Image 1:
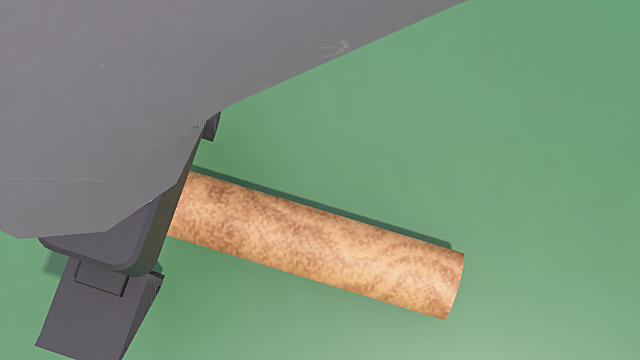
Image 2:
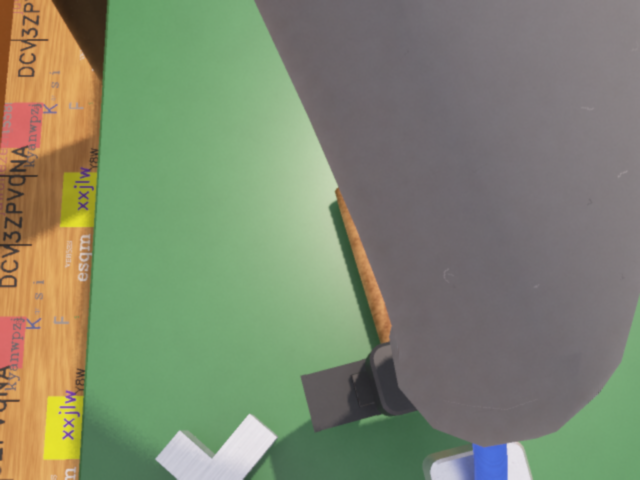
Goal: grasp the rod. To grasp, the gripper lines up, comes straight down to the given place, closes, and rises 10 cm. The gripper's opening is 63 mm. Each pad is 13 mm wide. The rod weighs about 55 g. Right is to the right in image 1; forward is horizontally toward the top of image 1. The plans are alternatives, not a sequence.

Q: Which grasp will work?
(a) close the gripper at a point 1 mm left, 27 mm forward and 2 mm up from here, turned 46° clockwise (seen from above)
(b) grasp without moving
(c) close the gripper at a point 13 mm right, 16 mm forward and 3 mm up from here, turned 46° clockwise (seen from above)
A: (b)

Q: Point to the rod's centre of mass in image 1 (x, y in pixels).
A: (312, 243)

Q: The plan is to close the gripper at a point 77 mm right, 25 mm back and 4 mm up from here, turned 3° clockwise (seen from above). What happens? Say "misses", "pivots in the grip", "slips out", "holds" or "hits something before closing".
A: holds

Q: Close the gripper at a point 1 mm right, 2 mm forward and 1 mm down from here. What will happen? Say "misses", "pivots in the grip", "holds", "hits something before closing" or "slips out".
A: holds

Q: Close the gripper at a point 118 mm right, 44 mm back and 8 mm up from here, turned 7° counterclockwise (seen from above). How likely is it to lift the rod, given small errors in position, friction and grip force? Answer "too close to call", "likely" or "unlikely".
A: too close to call

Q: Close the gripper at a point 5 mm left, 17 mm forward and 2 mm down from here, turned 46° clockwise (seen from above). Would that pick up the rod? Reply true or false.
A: false

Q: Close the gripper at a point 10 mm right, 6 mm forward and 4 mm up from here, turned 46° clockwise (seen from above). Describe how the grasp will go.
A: It slips out as the fingers close.

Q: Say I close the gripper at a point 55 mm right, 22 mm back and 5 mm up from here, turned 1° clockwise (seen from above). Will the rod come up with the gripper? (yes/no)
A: yes
